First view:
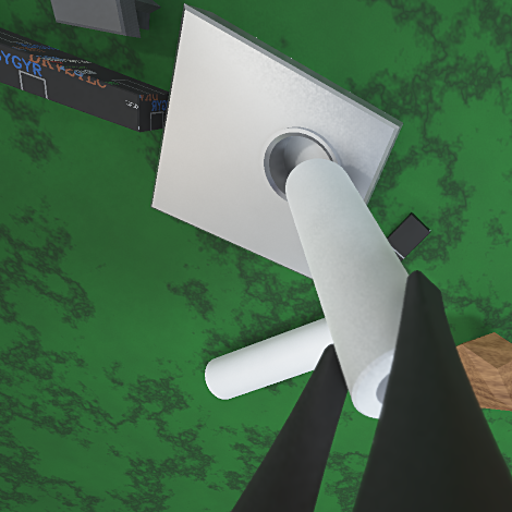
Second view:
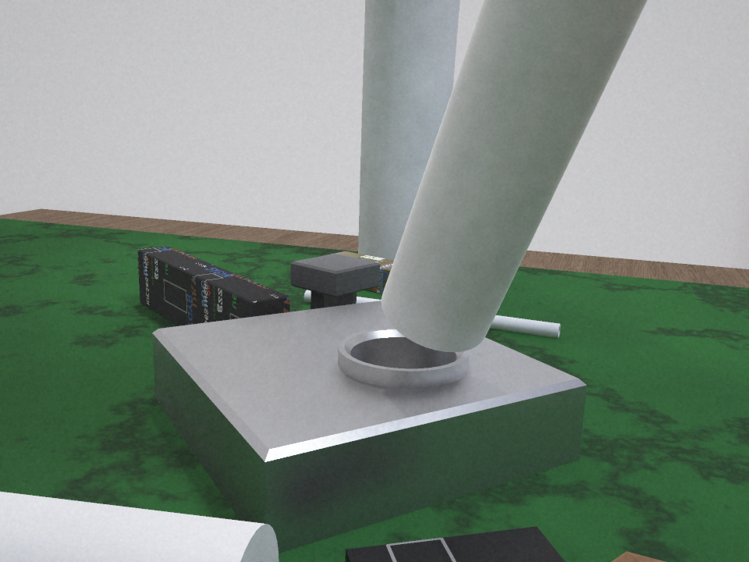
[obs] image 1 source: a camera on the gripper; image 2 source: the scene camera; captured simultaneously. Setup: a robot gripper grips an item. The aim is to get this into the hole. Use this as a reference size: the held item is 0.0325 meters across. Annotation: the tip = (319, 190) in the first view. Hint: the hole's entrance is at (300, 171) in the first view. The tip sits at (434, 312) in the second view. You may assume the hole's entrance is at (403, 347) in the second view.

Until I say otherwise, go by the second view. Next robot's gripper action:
Swing the item's tail end 15 deg to the left and 23 deg away from the viewer, pivoting on its tip. Shift the item 8.9 mm to the left and 12.1 mm away from the viewer. Then slide it straight in.
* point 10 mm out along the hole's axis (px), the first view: (294, 174)
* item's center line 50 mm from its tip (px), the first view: (343, 242)
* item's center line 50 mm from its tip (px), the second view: (495, 165)
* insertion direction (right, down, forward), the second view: [-0.03, 0.97, 0.23]
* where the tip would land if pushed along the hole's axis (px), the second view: (432, 362)
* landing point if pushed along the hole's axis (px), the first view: (327, 184)
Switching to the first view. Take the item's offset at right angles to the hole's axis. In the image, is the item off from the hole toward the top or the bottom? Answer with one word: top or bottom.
bottom
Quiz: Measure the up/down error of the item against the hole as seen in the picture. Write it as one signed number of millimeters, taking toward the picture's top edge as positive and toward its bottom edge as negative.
-6.7 mm
